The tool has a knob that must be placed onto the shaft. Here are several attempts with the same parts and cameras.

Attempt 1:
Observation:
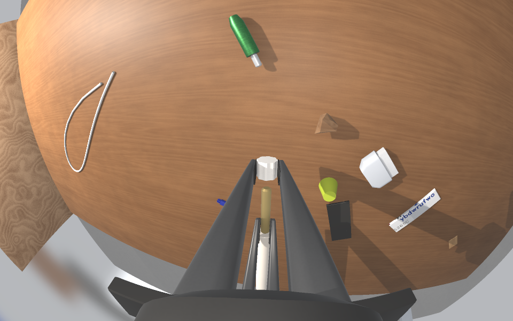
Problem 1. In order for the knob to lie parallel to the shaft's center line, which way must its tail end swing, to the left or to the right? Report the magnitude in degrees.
0 degrees
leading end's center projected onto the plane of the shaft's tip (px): (266, 187)

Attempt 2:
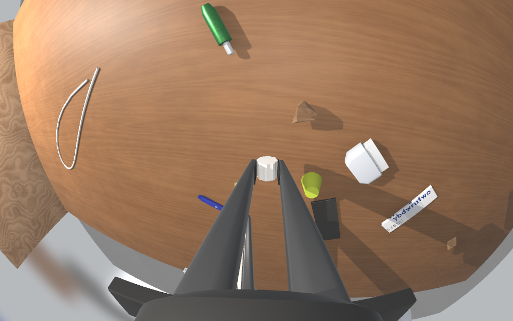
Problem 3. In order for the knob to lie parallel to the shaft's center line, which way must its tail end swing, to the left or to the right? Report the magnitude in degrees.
right, 2 degrees
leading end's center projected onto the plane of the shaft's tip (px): (267, 177)

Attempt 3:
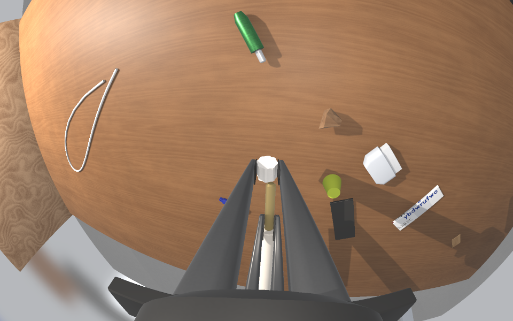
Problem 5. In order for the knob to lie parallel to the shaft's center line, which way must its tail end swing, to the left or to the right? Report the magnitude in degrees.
right, 1 degree
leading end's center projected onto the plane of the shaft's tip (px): (266, 181)

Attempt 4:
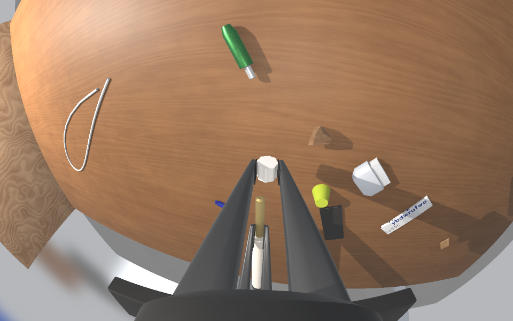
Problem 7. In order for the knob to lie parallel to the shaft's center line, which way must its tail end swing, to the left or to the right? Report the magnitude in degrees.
left, 1 degree
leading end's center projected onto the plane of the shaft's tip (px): (265, 197)

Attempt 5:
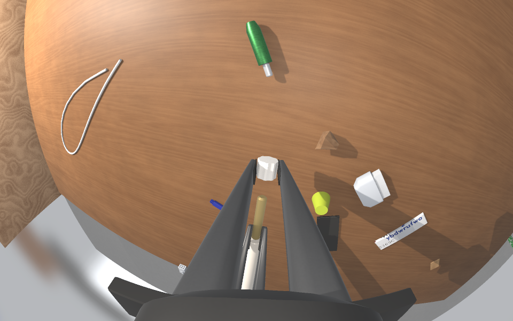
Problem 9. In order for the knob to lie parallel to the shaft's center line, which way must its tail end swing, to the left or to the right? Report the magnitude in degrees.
0 degrees
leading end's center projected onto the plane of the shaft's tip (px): (262, 196)

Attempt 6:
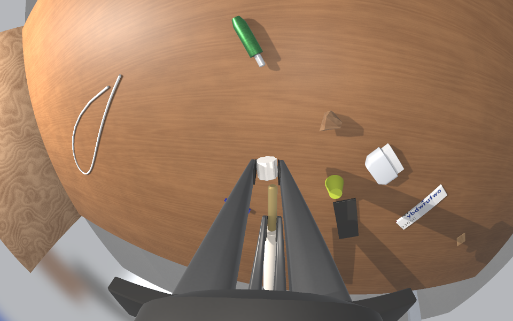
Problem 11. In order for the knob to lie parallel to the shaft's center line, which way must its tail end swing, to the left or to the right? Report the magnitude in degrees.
right, 6 degrees
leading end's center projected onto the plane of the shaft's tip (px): (268, 187)

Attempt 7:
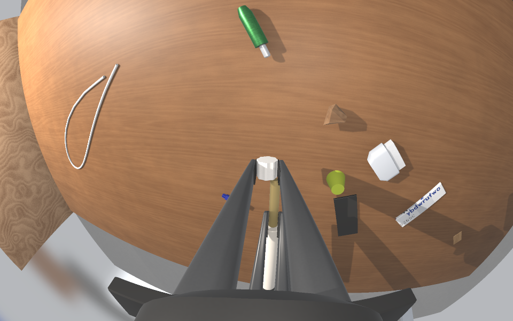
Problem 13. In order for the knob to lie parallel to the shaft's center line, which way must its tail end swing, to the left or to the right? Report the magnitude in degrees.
0 degrees
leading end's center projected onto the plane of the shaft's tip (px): (266, 179)

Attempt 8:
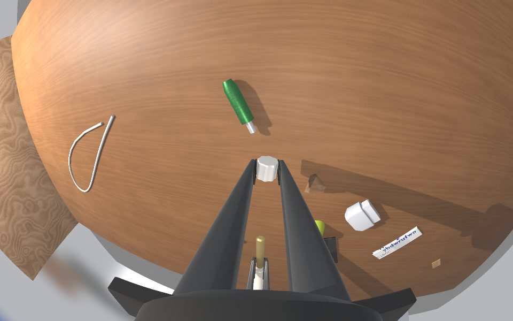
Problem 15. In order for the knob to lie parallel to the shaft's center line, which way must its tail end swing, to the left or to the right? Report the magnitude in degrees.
left, 7 degrees
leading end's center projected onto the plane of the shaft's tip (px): (263, 235)
